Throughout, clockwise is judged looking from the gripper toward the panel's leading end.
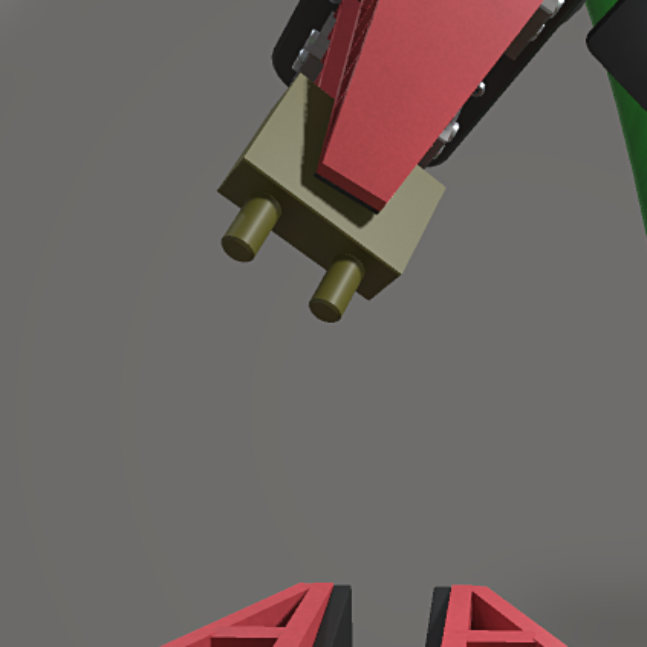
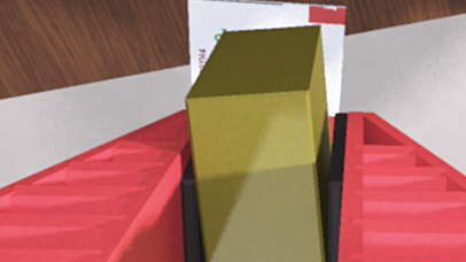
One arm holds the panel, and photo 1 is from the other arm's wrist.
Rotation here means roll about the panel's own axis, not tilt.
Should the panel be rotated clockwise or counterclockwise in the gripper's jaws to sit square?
Clockwise
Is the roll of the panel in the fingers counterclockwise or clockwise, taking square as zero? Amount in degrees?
Counterclockwise, 5 degrees
